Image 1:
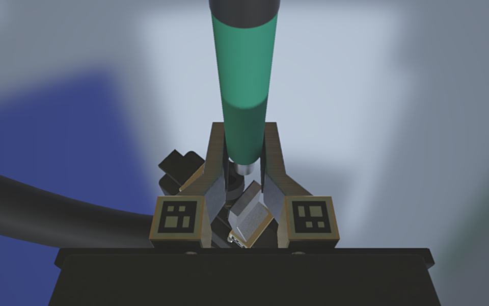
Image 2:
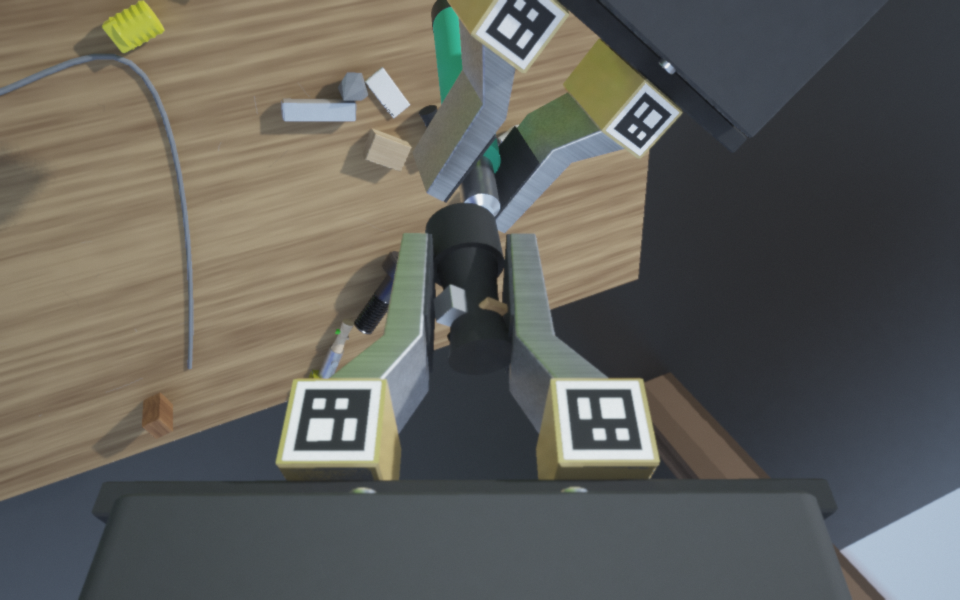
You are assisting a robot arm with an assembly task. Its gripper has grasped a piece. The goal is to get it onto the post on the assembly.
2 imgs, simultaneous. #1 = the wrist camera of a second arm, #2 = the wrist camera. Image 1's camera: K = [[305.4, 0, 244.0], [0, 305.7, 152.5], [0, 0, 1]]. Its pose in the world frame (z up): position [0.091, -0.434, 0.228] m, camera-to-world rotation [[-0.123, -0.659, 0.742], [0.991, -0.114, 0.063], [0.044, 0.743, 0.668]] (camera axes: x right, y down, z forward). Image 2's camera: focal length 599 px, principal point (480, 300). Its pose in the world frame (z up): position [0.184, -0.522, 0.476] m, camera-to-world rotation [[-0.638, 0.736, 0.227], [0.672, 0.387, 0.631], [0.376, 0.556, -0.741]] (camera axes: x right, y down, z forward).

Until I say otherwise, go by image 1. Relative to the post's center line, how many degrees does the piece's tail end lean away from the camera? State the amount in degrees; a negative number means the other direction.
-1.5
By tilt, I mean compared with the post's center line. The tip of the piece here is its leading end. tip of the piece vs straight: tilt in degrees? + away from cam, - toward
+1.5°
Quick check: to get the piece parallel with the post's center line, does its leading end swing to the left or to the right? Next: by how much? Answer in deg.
Right, 1.4°
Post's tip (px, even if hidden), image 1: (244, 167)
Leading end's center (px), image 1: (227, 176)
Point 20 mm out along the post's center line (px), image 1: (244, 180)
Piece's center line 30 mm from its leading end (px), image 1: (231, 194)
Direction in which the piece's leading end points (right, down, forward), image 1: [-0.03, -0.45, -0.89]
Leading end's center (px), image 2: (460, 227)
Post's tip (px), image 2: (481, 213)
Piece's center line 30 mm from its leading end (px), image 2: (476, 323)
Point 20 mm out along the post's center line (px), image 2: (489, 268)
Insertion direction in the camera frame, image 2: [-0.10, -0.80, 0.59]
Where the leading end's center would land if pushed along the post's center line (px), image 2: (457, 197)
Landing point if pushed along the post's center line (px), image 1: (226, 168)
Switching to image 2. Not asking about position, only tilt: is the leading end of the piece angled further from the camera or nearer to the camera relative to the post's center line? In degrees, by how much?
0.0°
